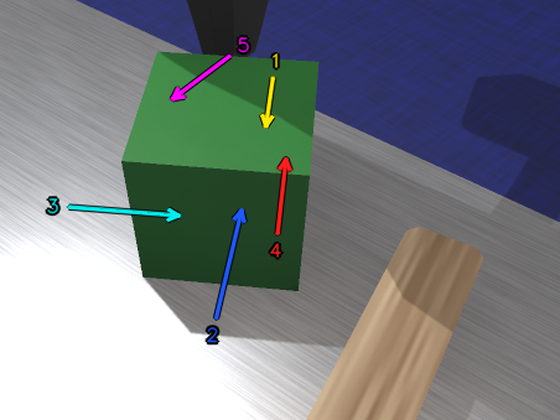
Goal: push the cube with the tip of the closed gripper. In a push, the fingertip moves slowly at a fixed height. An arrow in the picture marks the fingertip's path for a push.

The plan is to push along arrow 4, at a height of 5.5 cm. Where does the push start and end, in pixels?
From [277, 233] to [286, 159]

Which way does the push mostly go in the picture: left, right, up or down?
up

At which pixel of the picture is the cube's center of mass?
[228, 172]

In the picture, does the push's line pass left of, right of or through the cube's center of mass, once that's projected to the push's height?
Right of it

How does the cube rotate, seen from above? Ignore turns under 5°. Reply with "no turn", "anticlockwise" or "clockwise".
anticlockwise
